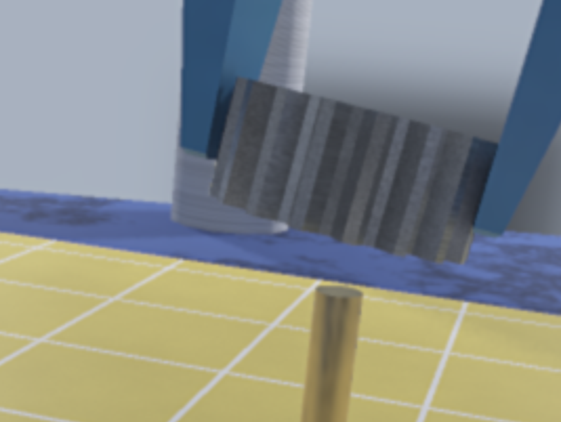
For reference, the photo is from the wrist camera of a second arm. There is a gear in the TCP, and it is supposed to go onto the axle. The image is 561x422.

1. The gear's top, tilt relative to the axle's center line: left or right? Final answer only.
right

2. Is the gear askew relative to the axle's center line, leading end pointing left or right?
left

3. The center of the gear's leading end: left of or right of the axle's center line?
left

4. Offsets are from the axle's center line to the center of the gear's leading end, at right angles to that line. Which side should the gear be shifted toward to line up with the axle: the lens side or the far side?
the lens side

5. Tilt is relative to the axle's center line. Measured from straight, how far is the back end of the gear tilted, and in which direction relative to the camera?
4.6°, away from the camera
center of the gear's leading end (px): (336, 226)
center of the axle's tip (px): (339, 291)
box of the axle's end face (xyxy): [315, 285, 363, 297]
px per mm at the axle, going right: 8.3
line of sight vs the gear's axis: 84.6°
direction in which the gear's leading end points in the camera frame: [-0.24, 0.94, 0.24]
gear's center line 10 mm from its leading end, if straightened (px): (346, 144)
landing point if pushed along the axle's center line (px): (330, 281)
